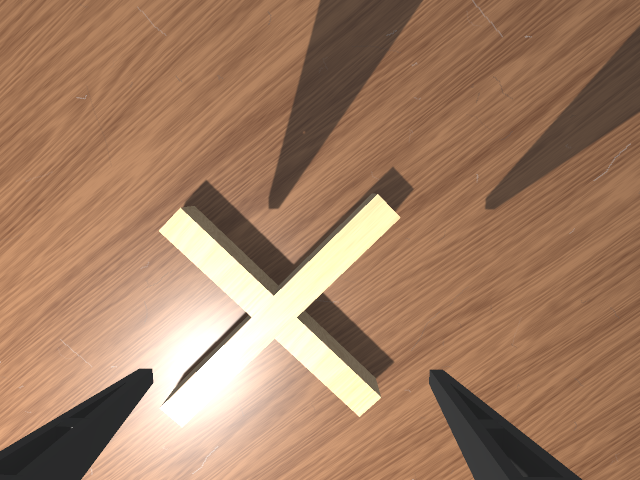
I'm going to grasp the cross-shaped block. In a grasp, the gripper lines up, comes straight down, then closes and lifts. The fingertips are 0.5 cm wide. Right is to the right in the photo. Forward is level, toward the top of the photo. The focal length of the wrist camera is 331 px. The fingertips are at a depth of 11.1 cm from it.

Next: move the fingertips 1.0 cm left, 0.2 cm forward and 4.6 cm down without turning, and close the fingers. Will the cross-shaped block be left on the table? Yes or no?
Yes
